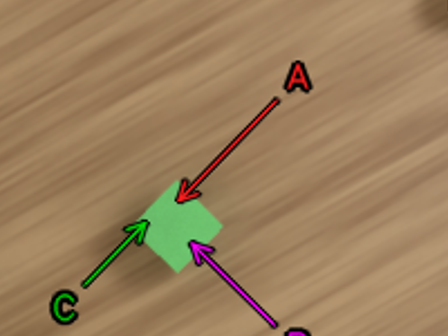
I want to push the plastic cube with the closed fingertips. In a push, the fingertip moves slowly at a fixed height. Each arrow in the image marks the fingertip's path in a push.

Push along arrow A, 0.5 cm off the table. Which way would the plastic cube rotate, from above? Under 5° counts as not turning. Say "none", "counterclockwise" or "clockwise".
counterclockwise
